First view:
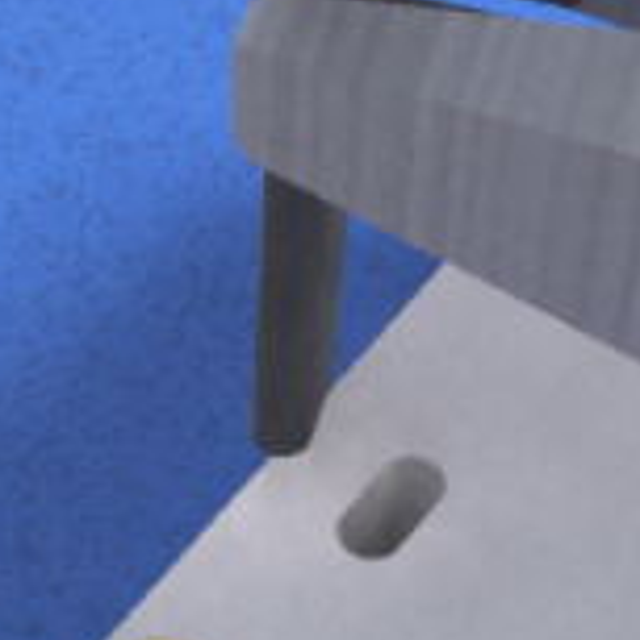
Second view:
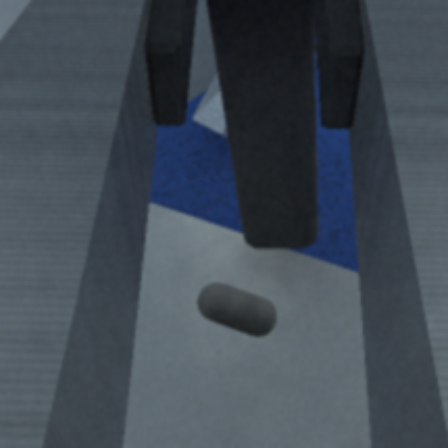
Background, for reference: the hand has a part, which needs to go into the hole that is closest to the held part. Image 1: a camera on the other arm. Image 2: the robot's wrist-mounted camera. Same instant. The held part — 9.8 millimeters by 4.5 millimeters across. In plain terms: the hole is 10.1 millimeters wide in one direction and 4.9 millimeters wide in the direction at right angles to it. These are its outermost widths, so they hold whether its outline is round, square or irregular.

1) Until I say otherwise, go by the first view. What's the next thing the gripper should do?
Tilt the part's tail end 5° away from the camera, pivoting on its leading end. Twist it 19° clockwise, as seen from its tail end. Shift the part 7.5 mm right and 7.3 mm towards the camera. Then push it straight in.
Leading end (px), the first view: [292, 403]
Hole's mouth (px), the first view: [391, 507]
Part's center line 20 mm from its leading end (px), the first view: [303, 247]
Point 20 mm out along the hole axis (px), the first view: [404, 334]
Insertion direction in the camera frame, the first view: [0.05, 0.68, 0.73]
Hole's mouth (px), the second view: [237, 308]
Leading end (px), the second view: [280, 233]
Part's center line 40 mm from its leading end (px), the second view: [262, 29]
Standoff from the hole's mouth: 1.9 mm
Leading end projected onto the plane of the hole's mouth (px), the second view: [280, 240]
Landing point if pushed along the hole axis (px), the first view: [291, 418]
